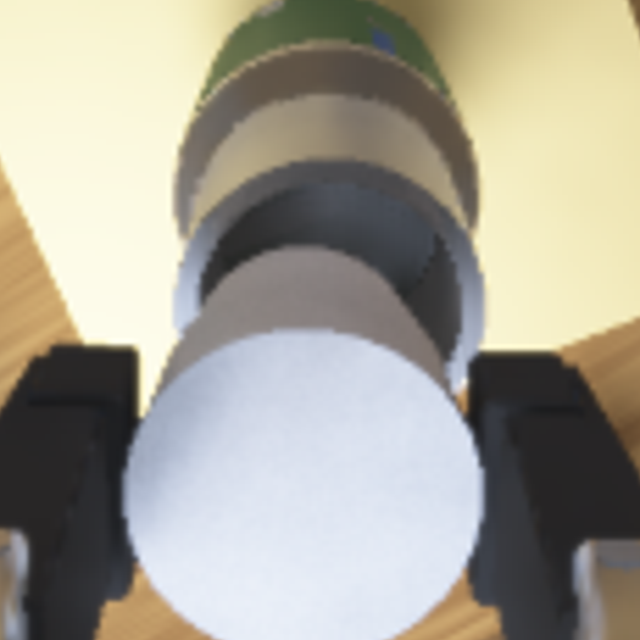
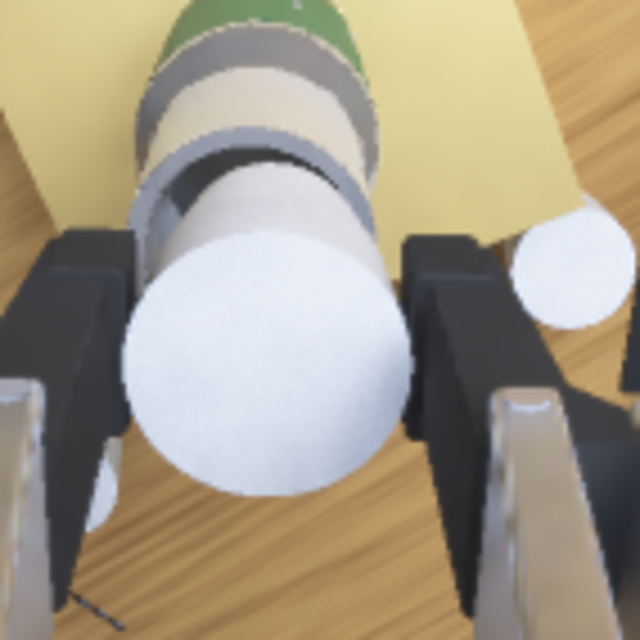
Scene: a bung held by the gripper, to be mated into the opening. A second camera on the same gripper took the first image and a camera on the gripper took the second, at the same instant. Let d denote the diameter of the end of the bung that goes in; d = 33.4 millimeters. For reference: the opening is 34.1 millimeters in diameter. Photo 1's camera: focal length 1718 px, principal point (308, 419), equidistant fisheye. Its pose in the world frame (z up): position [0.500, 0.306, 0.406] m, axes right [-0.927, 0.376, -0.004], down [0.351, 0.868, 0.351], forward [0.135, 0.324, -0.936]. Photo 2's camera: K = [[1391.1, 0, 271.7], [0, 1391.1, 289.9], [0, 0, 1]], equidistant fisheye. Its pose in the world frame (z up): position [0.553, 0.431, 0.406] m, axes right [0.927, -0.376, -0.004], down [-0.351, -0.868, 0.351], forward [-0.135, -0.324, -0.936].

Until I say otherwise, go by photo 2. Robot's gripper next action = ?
Move the bung 3.2 mm left and 2.9 mm away from the camera. Then push it straight in.
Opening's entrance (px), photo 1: (329, 312)
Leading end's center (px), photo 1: (303, 353)
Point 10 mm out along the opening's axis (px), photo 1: (330, 336)
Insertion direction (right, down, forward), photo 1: [0.00, -0.35, 0.94]
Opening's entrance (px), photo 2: (250, 249)
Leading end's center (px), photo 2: (271, 249)
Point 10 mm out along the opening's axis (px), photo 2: (249, 270)
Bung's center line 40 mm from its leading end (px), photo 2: (267, 351)
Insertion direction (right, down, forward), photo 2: [0.00, -0.35, 0.94]
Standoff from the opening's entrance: 8.2 mm
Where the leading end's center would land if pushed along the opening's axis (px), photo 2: (271, 232)
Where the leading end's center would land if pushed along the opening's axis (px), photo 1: (303, 333)
